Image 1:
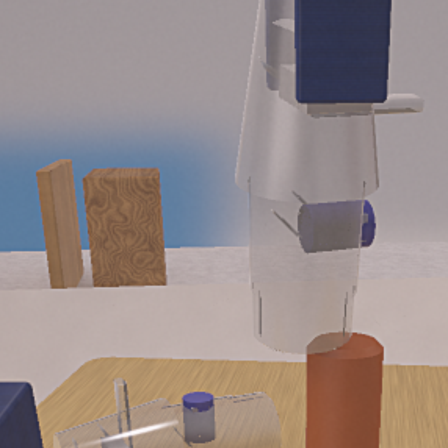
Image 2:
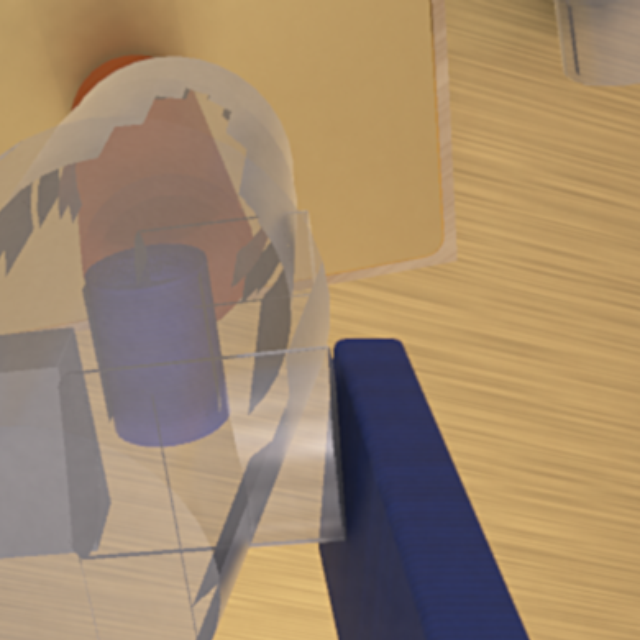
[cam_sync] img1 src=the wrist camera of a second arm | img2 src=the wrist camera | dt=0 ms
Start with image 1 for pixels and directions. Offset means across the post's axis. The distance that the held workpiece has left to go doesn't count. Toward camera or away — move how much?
2.4 mm away from the camera.
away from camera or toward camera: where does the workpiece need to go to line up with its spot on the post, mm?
away from camera, 2.4 mm
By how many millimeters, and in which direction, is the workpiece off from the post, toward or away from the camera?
2.4 mm toward the camera
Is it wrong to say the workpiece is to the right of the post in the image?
Yes
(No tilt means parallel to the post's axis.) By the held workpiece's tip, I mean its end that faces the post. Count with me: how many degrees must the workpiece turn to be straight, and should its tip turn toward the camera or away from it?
11 degrees, toward the camera.
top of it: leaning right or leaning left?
right
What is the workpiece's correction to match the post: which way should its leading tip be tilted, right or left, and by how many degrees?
Right, 2 degrees
